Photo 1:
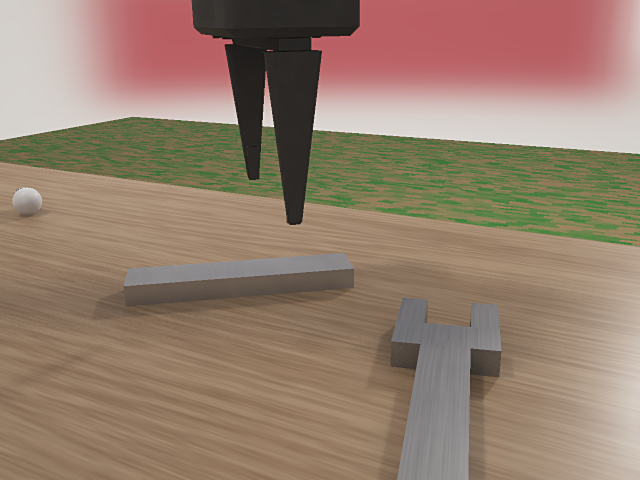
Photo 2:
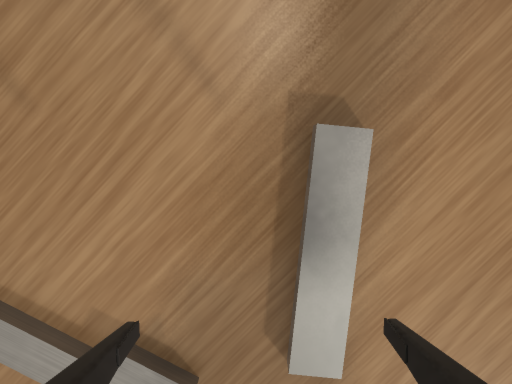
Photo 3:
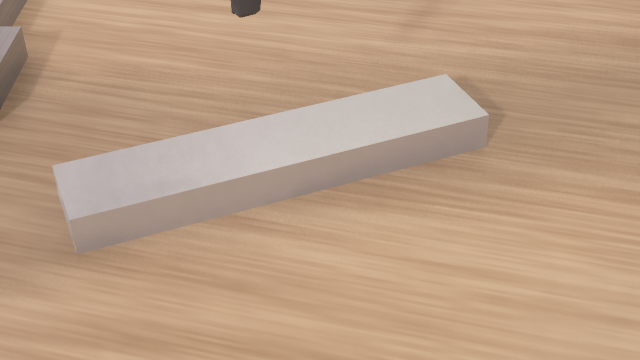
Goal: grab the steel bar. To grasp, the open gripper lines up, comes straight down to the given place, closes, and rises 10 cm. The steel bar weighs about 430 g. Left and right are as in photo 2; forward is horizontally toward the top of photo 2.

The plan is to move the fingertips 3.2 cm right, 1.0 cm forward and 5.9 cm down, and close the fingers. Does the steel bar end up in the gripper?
Yes.
